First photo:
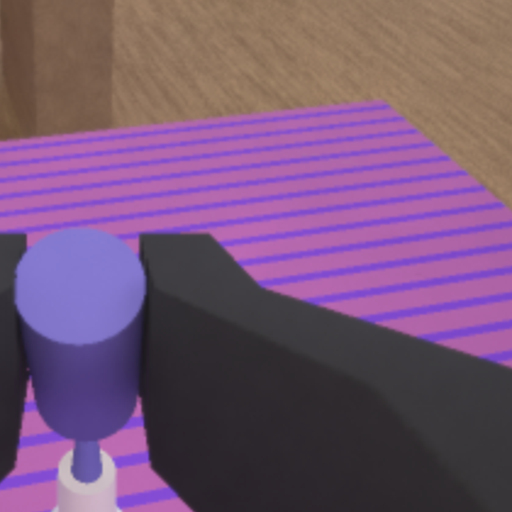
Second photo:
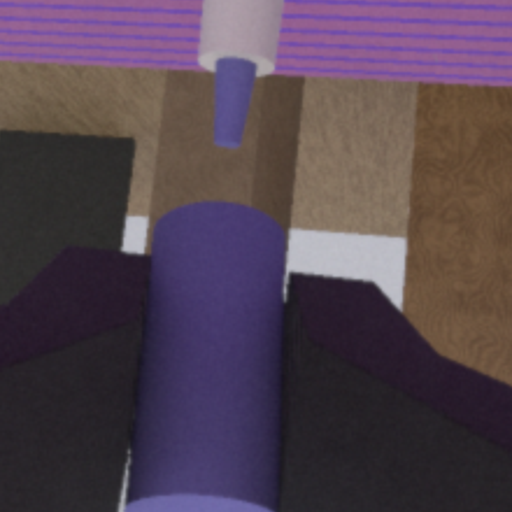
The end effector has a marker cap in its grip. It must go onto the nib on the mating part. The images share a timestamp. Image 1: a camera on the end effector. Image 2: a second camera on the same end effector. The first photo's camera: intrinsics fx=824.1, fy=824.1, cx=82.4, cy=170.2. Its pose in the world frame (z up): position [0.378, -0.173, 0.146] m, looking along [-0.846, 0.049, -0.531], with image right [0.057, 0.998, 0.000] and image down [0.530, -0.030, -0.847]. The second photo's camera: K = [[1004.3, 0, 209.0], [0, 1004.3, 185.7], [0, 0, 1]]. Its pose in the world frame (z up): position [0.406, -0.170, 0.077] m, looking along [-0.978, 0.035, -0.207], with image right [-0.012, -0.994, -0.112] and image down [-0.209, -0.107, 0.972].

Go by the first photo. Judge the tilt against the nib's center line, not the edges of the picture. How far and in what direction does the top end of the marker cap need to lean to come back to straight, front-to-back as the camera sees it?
21° away from the camera
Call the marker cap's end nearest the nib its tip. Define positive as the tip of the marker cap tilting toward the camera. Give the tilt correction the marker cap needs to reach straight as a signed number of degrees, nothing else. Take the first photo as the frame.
21
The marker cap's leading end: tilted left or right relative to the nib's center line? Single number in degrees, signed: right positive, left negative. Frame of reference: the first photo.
2
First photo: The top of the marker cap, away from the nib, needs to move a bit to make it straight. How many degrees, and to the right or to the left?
2° to the right
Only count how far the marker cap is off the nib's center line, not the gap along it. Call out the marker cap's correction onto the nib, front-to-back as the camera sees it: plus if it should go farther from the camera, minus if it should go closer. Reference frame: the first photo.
+3.1 mm
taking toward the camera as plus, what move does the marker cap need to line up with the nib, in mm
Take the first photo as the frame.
-3.1 mm
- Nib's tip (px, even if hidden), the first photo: (86, 427)
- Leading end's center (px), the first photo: (86, 390)
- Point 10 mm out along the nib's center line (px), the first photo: (87, 380)
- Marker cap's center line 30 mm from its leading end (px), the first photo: (79, 285)
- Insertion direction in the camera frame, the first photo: [0.00, 0.85, 0.53]
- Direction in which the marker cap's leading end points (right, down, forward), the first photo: [0.03, 0.60, 0.80]
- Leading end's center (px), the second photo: (219, 235)
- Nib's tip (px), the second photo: (227, 144)
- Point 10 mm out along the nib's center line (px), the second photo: (217, 229)
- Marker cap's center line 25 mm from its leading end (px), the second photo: (205, 459)
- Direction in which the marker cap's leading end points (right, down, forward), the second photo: [0.06, -0.84, 0.54]
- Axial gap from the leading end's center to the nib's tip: 11.2 mm
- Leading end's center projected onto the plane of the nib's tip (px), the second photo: (230, 137)
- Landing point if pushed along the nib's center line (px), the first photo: (86, 444)
